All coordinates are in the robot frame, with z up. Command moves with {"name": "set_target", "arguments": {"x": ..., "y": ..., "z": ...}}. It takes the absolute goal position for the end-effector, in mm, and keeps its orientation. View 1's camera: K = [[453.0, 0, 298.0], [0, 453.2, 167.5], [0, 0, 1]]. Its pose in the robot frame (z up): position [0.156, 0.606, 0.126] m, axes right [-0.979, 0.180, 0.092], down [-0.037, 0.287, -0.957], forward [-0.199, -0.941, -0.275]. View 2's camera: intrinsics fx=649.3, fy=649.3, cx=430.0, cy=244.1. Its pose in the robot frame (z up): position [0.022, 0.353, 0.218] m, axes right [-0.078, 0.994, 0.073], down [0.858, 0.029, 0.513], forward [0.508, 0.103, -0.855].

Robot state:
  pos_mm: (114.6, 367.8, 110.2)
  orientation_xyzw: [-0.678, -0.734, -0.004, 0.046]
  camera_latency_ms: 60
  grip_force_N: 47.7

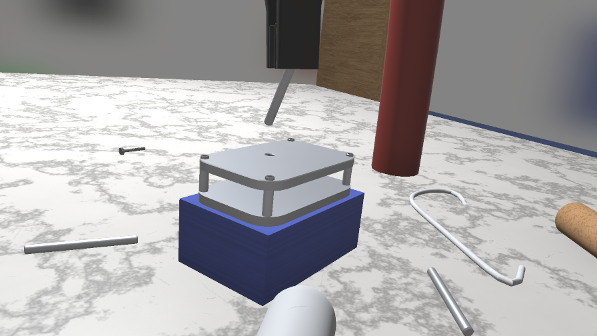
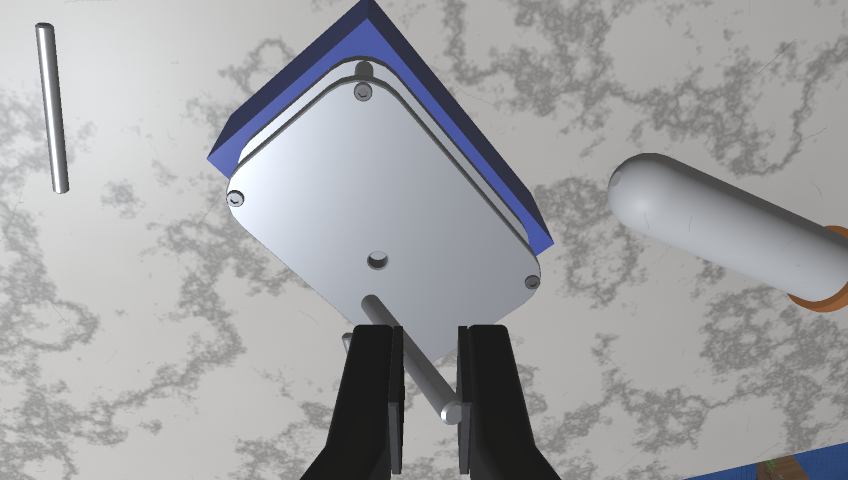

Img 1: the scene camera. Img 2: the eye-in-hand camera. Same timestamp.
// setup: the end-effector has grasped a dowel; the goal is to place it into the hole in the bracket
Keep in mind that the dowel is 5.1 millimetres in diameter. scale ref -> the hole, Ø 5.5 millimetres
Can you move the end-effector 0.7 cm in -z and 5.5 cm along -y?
{"name": "set_target", "arguments": {"x": 114.6, "y": 312.8, "z": 103.2}}
